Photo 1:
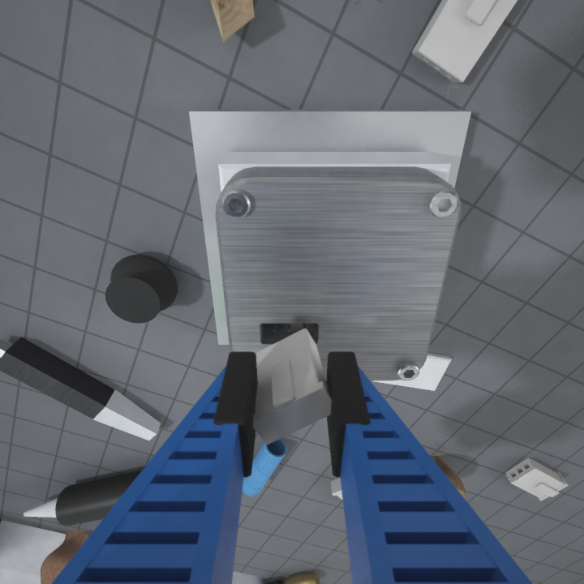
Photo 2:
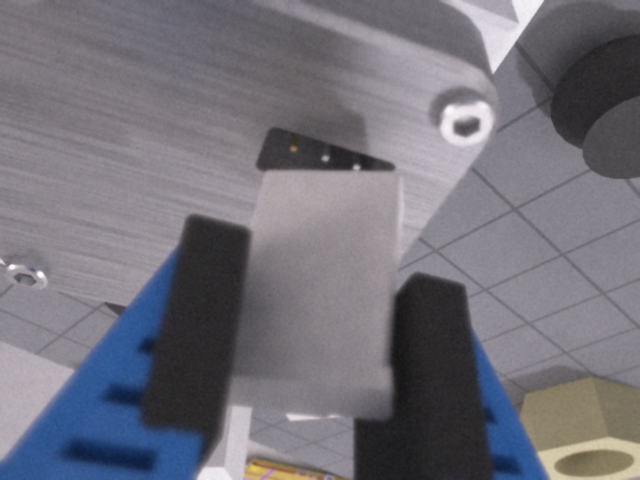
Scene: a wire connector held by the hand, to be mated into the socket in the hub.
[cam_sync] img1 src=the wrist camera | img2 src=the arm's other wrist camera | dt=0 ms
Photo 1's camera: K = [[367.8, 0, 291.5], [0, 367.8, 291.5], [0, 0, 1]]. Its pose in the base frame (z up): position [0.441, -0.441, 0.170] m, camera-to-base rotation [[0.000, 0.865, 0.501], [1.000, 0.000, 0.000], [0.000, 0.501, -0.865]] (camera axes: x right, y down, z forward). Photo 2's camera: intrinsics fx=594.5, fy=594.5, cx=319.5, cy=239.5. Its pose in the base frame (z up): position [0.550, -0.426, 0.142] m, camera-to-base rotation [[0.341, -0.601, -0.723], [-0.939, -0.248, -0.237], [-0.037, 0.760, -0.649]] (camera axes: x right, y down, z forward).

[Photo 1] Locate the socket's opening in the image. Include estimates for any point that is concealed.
[289, 333]
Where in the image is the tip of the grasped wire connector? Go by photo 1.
[285, 349]
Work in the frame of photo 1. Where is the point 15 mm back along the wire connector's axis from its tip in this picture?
[290, 384]
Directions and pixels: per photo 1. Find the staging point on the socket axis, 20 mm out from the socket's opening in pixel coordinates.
[288, 385]
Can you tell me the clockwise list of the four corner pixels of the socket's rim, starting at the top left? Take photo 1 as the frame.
[259, 323], [318, 323], [317, 344], [260, 344]
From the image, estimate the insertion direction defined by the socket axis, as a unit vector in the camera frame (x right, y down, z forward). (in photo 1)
[0.00, -0.50, 0.87]
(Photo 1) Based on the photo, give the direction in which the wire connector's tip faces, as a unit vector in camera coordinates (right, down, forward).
[-0.08, -0.40, 0.91]
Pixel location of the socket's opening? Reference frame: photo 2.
[325, 166]
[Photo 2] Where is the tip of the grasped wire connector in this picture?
[335, 189]
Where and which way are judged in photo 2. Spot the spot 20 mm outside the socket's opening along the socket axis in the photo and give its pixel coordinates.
[318, 300]
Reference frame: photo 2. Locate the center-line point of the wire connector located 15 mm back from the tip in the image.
[315, 299]
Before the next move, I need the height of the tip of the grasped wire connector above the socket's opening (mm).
5
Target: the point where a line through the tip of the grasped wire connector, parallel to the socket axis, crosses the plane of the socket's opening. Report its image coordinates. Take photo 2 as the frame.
[336, 160]
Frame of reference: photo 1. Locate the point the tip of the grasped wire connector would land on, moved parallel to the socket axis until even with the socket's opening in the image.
[286, 338]
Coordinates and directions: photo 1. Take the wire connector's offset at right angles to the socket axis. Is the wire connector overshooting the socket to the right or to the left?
left
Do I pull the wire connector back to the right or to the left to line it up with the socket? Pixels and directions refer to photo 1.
right
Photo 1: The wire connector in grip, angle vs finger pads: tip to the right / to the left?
left
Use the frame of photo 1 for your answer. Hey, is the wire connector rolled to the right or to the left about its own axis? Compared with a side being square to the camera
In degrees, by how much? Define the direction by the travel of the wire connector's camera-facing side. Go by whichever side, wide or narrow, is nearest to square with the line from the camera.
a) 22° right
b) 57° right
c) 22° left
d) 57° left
c
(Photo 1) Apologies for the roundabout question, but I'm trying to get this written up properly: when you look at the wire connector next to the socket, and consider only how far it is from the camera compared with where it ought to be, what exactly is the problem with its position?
It's too far from the camera
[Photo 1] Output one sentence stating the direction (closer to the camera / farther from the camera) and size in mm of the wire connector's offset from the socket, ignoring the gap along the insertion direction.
The wire connector is 1 mm farther from the camera.
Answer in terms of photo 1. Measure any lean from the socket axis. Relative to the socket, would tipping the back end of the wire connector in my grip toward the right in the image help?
No
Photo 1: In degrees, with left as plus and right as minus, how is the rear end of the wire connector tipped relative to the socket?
-5°
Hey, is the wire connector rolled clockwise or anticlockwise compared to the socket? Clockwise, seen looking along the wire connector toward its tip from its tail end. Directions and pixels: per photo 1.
anticlockwise
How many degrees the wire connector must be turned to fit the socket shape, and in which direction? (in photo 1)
28° clockwise
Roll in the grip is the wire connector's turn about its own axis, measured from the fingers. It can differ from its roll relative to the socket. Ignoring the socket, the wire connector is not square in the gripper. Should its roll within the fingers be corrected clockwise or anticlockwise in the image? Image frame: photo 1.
Clockwise
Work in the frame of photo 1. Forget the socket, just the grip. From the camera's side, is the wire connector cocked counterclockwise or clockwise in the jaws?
counterclockwise
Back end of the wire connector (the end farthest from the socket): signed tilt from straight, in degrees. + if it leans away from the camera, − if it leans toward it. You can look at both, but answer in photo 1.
-6°
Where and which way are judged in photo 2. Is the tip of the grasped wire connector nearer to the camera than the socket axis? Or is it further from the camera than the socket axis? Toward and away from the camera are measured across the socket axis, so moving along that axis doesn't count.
nearer
